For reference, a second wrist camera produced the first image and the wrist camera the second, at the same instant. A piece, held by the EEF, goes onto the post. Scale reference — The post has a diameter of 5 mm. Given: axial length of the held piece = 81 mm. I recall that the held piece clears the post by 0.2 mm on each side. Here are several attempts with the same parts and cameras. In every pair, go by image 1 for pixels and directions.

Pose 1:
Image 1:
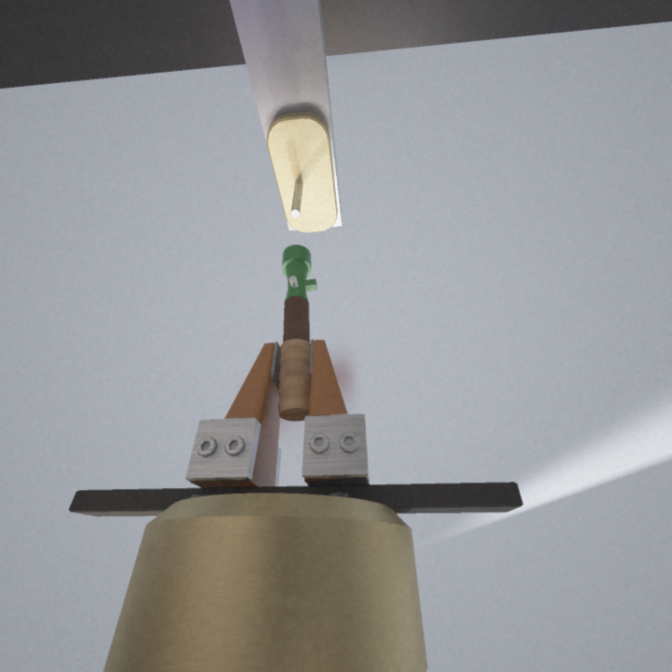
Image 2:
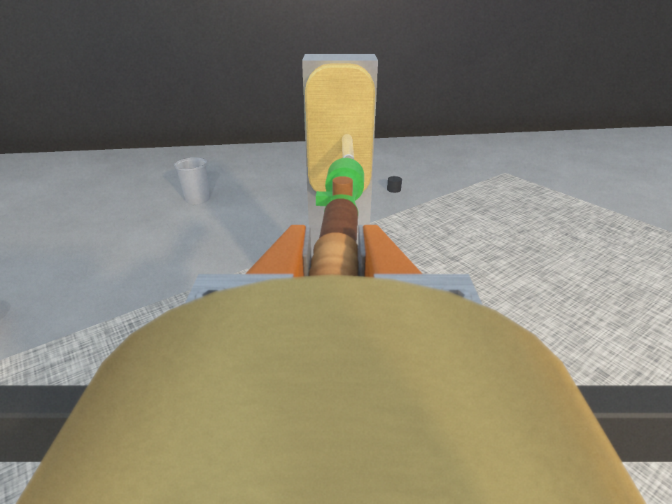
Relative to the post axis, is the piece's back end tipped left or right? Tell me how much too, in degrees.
Right, 3.6 degrees
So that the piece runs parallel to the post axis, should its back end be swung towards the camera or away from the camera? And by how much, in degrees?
Away, 1.2 degrees
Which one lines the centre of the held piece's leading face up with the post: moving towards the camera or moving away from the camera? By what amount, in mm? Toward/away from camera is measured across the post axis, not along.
Towards, 3.6 mm
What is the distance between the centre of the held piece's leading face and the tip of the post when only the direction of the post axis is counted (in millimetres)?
27.5 mm

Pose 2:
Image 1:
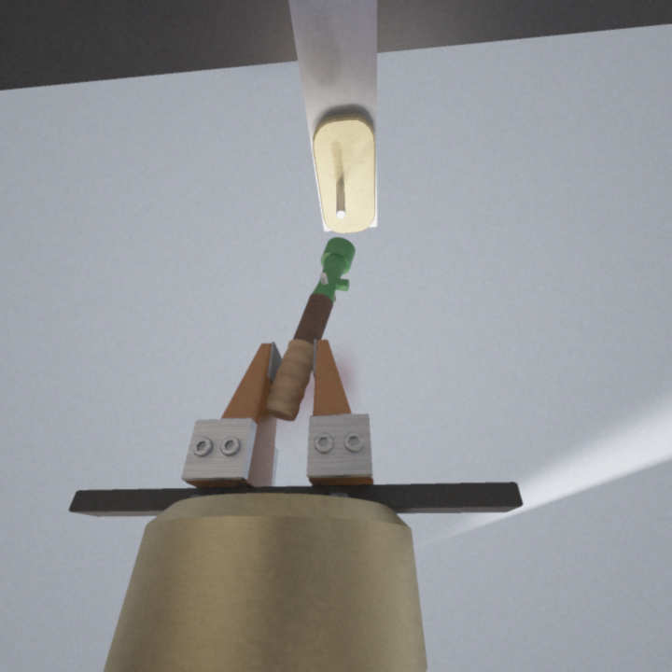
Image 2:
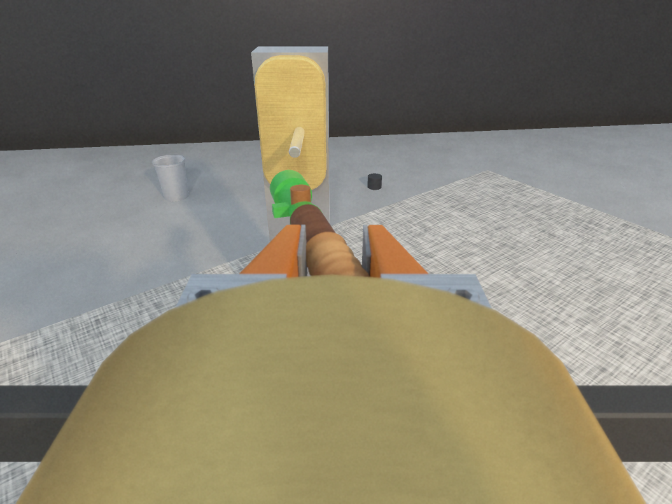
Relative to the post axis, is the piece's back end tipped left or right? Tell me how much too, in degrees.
Left, 16.0 degrees
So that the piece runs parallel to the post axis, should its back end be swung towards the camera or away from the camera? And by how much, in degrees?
Towards, 5.5 degrees
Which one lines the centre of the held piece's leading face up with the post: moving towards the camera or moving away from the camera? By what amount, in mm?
Away, 2.9 mm
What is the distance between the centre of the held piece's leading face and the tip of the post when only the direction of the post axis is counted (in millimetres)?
30.2 mm

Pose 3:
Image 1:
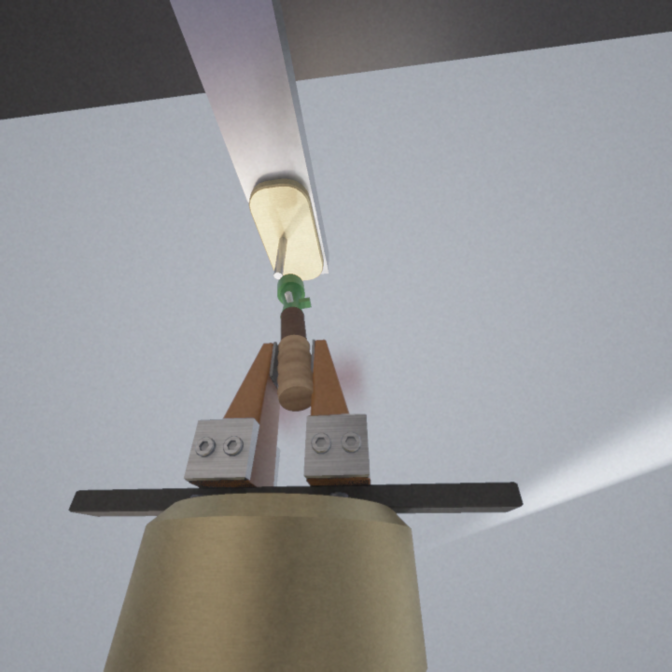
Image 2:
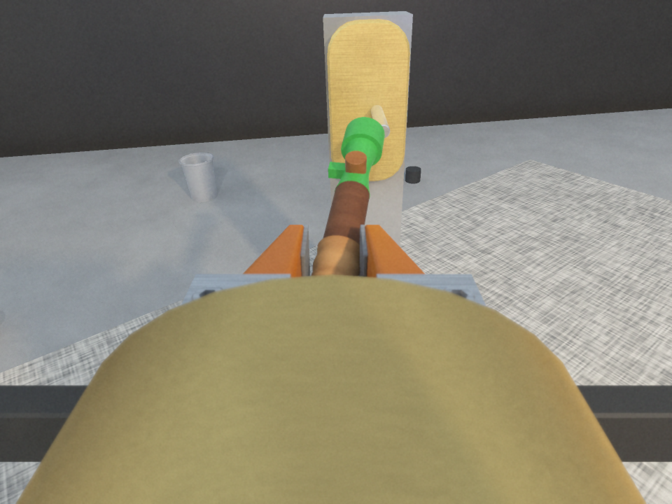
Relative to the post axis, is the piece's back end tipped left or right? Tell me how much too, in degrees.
Right, 3.6 degrees
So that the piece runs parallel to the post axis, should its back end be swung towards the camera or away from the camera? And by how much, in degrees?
Away, 19.9 degrees
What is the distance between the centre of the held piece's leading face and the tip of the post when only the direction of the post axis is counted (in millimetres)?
6.6 mm

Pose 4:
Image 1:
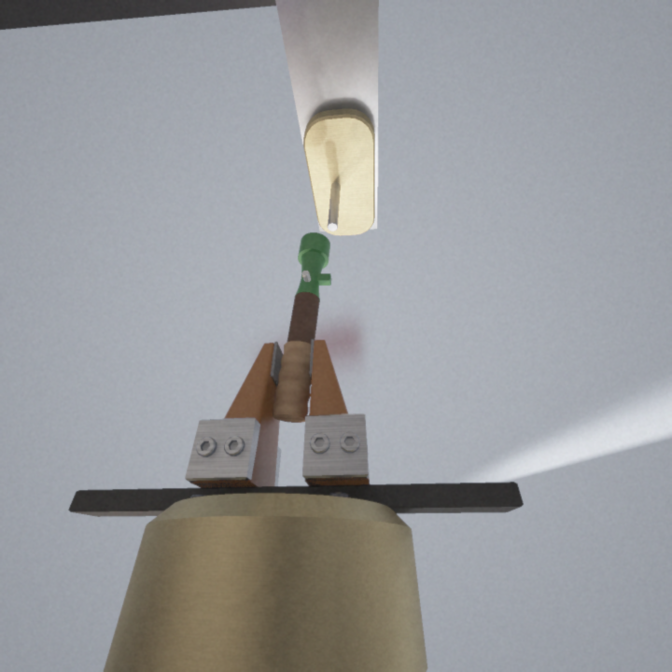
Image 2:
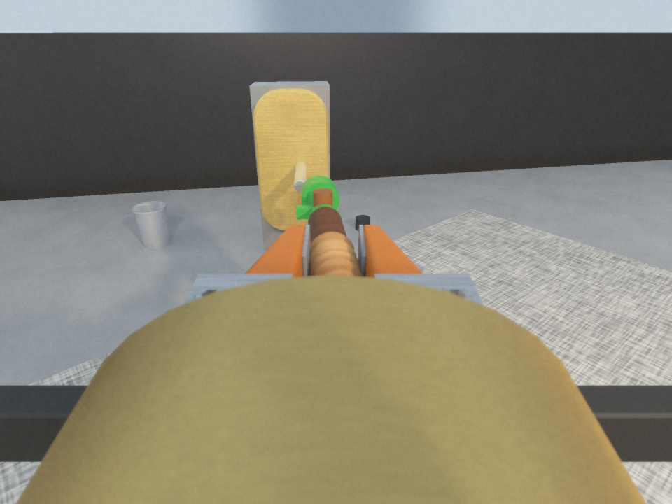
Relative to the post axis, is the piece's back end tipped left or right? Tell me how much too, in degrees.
Left, 1.7 degrees
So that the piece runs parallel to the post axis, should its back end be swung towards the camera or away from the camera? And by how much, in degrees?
Towards, 1.4 degrees
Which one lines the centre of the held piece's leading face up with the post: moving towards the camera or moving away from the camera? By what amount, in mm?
Towards, 1.8 mm
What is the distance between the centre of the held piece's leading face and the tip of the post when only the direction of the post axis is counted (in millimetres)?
9.4 mm

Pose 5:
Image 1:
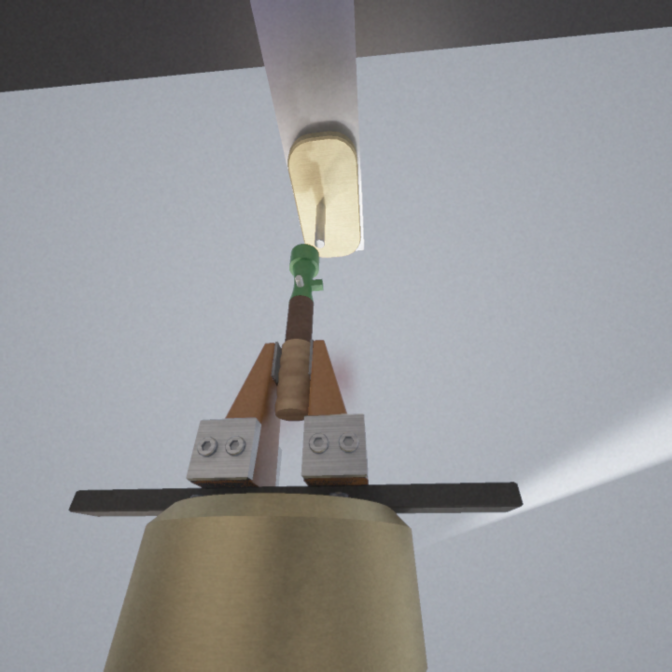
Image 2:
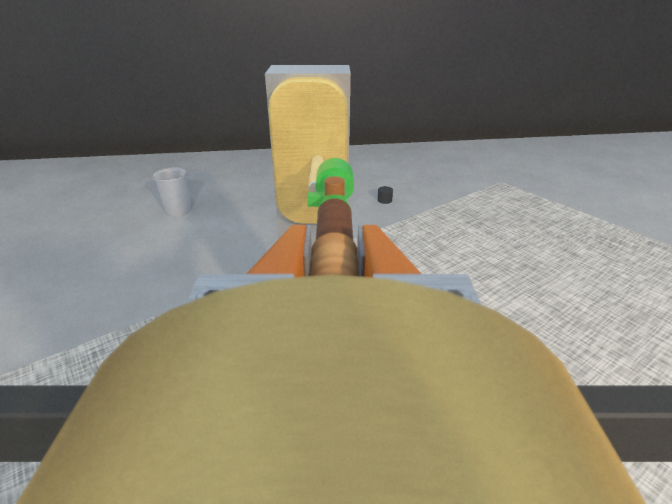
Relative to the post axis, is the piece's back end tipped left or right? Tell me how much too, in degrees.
0.0 degrees
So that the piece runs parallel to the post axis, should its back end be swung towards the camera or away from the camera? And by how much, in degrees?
0.0 degrees
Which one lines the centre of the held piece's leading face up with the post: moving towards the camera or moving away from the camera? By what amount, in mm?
Towards, 6.7 mm
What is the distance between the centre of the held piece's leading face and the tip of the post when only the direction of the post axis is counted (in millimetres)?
0.1 mm
